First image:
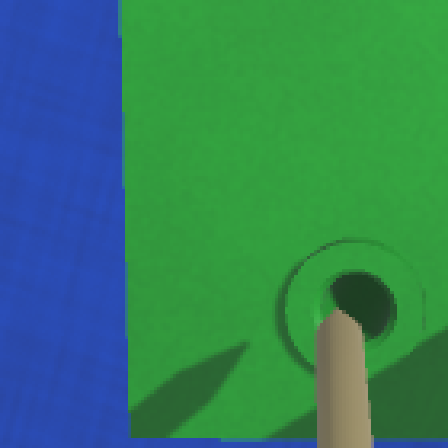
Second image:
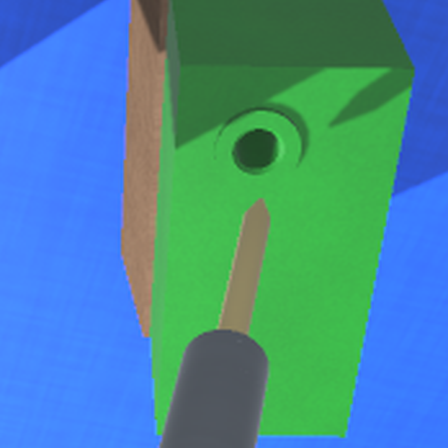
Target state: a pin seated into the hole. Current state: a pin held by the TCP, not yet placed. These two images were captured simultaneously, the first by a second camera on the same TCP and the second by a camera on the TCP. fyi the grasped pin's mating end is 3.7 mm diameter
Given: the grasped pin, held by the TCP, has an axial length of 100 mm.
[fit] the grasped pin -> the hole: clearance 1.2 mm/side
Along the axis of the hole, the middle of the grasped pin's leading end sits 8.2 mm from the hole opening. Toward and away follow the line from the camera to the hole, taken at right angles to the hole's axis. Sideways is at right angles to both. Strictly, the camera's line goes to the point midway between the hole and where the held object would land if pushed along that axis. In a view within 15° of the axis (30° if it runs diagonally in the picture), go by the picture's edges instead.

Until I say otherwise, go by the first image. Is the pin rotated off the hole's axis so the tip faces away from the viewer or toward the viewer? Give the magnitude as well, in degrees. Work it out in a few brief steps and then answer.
Tip at (337, 311)
20 mm back along its center line: (343, 415)
If it were straight, that would be at (284, 421)
The difference has a component of 27.6 px toward the viewer
At about 13.79 px/mm, that's 27.6 / 13.79 = 2.0 mm
Its back end leans asin(2.0 / 20) = 6° that way, so its tip points away from the viewer
Answer: away, 6°
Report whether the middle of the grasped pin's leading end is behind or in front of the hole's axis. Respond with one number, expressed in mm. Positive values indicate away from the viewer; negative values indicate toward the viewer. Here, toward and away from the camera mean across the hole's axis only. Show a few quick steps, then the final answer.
The first image: tip at (337, 311), hole at (354, 311)
The second image: tip at (261, 199), hole at (258, 151)
Let g be the gap along the axis, d the offset away from the first image's camera, and s the offset to the right in the first image
s ≈ -1.3 mm
In the first image it looks 0.6 mm out along the axis: 0.4 g + 0.92 d + 0.01 s = 0.6
In the second image it looks 6.4 mm out along the axis: 0.46 g - 0.65 d - 0.6 s = 6.4
Solving: g = 8.2 mm, d = -2.9 mm
Answer: -2.9
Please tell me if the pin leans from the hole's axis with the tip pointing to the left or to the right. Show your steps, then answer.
Tip at (337, 311)
20 mm back along its center line: (343, 415)
If it were straight, that would be at (284, 421)
The difference has a component of 50.9 px to the right
At about 14.16 px/mm, that's 50.9 / 14.16 = 3.6 mm
Its back end leans asin(3.6 / 20) = 10° that way, so its tip points to the left
Answer: left
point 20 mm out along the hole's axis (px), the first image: (307, 413)
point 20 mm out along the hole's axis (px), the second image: (273, 222)
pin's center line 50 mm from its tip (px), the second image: (213, 422)
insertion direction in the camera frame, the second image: [0.00, -0.64, 0.76]
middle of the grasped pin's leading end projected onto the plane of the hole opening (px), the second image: (255, 171)
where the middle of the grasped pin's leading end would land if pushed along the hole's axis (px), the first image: (354, 275)
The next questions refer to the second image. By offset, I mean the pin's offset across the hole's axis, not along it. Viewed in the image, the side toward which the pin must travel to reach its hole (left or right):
Right
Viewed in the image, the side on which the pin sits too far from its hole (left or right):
Left
